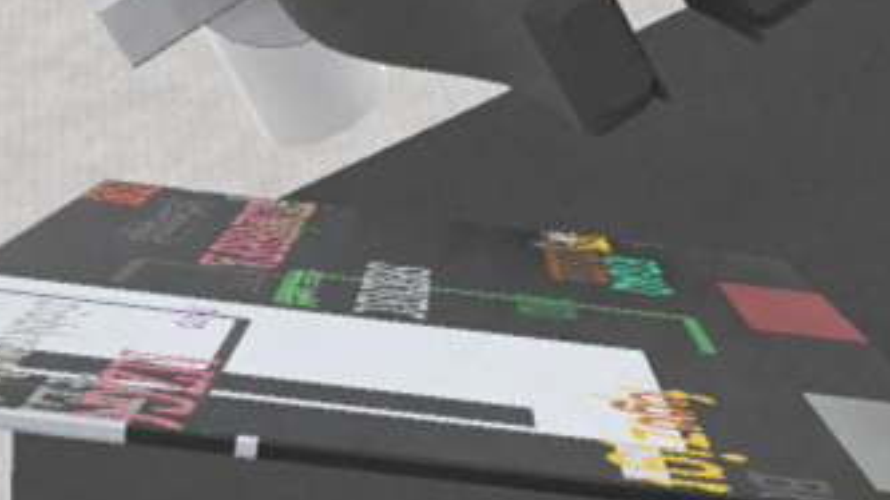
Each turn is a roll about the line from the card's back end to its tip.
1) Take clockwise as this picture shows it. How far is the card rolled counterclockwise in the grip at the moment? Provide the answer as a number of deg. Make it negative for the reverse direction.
-7
